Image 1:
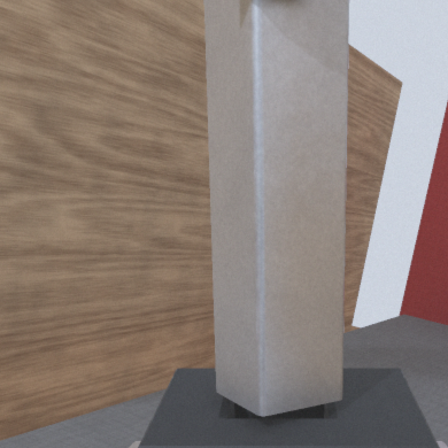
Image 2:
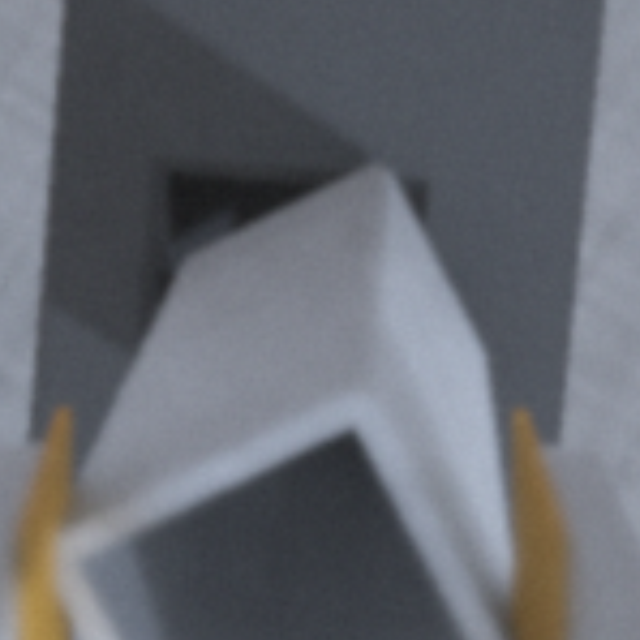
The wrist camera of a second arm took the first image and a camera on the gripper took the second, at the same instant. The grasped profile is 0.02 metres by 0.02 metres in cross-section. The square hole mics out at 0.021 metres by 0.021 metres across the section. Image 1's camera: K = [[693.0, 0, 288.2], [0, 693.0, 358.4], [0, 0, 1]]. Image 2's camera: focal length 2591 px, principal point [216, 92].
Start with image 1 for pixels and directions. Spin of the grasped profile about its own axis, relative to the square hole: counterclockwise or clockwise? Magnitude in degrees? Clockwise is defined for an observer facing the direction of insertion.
Counterclockwise, 32 degrees
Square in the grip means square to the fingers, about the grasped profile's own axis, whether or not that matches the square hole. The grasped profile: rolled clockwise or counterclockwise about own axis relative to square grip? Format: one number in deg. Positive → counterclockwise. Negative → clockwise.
+27
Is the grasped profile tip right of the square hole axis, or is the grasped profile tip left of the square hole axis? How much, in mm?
0 mm
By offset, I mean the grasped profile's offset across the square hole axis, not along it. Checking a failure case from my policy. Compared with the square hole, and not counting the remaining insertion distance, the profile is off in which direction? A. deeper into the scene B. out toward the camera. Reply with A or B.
B
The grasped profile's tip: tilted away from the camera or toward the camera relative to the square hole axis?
Toward
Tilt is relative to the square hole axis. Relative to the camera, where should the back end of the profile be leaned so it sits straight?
Toward the camera
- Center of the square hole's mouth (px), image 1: [278, 397]
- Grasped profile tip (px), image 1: [278, 394]
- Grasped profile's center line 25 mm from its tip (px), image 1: [277, 275]
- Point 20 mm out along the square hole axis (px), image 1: [278, 307]
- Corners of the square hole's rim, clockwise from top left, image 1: [233, 381], [324, 381], [329, 415], [226, 415]
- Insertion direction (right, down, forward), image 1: [0.00, 0.95, 0.30]
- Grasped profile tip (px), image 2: [333, 314]
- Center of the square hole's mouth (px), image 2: [278, 304]
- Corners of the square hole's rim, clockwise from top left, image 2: [167, 174], [410, 195], [387, 432], [147, 411]
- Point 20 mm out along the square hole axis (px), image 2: [277, 353]
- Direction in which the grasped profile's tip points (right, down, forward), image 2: [0.07, -0.11, 0.99]
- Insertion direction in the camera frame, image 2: [0.03, -0.11, 0.99]
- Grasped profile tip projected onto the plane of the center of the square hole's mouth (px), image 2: [332, 309]
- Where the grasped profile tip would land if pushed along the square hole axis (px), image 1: [278, 405]
